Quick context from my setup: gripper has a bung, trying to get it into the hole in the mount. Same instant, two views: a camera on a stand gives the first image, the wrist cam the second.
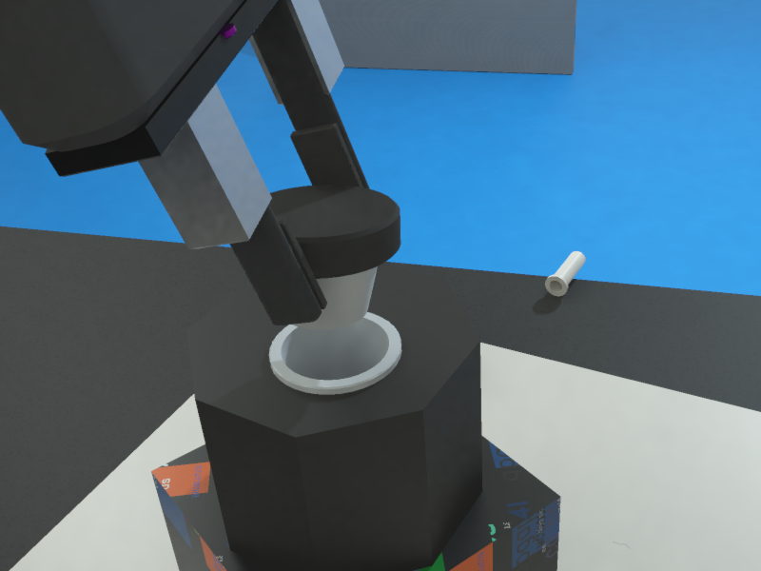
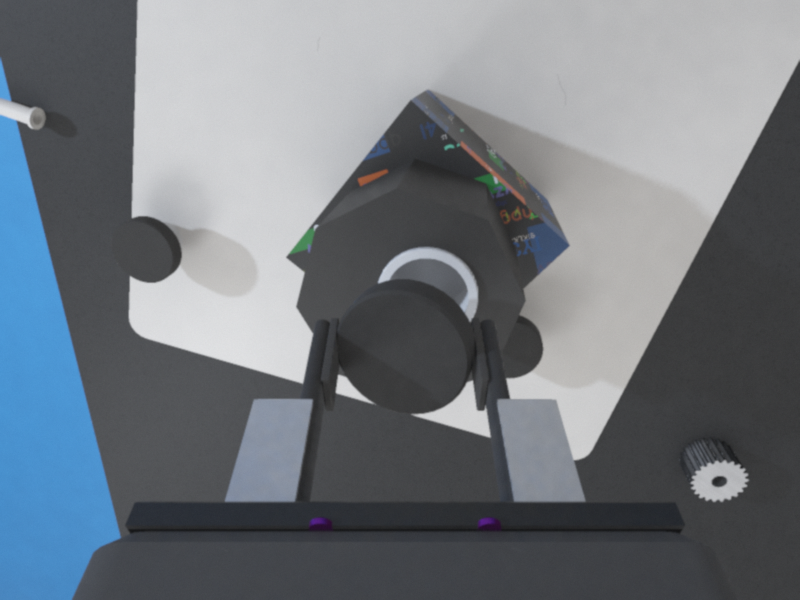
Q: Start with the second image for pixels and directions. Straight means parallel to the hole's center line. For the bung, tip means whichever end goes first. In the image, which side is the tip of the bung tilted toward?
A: Right
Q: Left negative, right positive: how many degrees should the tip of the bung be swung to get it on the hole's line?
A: -9°
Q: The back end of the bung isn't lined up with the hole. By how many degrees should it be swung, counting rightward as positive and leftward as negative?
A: +9°
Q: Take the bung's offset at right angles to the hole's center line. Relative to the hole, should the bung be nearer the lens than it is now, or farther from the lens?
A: Nearer
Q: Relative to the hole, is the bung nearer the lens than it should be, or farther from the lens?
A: Farther
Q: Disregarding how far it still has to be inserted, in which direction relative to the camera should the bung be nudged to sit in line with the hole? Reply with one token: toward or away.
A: toward
